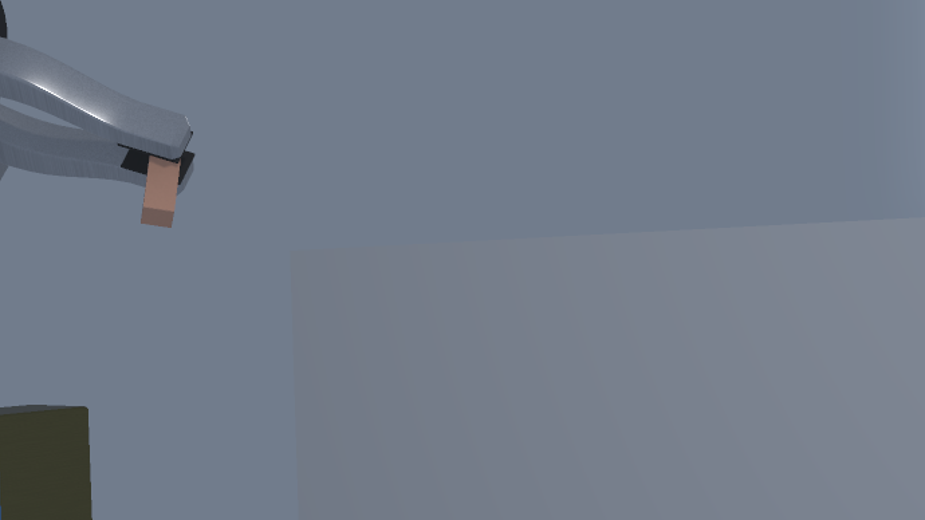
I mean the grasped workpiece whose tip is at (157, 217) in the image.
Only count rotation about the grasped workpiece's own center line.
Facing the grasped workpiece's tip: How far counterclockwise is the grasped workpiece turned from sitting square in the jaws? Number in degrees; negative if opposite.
-9.6
